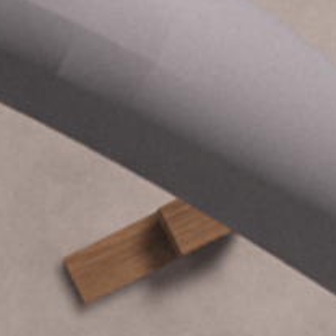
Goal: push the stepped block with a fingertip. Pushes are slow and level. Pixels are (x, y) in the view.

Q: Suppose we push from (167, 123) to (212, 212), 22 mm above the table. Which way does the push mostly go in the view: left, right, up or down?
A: down

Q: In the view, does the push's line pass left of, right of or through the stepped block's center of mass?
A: Right of it

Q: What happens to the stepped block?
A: It slides, and turns clockwise by about 25° (seen from above).
